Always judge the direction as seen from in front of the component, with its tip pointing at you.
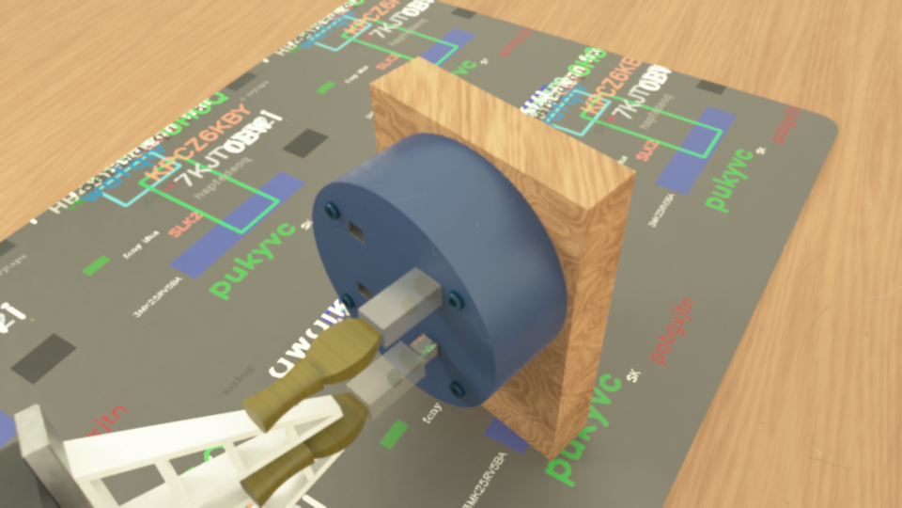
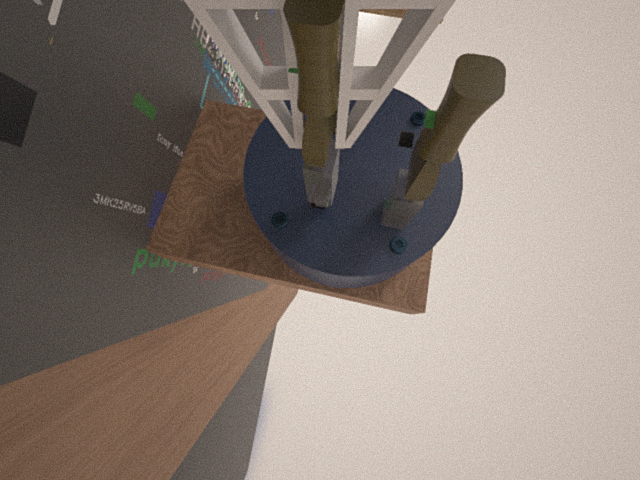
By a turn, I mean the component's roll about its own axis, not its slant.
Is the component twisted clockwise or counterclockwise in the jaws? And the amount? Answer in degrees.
Counterclockwise, 13°
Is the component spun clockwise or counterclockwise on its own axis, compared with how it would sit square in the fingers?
Counterclockwise
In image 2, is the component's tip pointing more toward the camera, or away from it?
Away
